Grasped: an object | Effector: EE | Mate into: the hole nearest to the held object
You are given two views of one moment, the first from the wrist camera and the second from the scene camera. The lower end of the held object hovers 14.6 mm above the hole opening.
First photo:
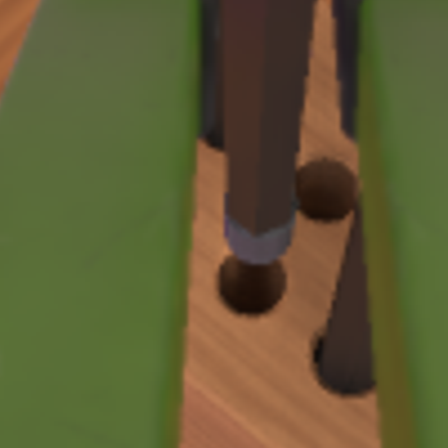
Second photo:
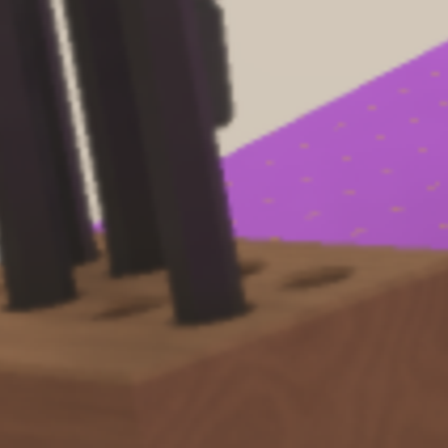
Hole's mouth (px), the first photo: (252, 278)
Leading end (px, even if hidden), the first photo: (258, 231)
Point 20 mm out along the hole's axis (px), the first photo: (260, 212)
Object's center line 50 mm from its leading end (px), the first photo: (266, 87)
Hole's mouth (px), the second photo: (226, 272)
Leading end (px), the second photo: (201, 130)
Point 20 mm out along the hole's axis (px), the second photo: (192, 78)
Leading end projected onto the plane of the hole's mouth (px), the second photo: (226, 272)
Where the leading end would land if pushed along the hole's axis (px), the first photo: (252, 278)

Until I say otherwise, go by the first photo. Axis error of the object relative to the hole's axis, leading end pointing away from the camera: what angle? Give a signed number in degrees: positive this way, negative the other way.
7.4

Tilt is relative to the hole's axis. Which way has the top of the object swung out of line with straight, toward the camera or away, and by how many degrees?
Toward the camera, 7.4°

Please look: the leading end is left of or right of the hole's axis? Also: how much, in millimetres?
0.0 mm

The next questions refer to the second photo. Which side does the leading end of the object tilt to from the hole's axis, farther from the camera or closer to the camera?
Closer

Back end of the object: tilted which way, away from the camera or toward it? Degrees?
Away from the camera, 6.6°
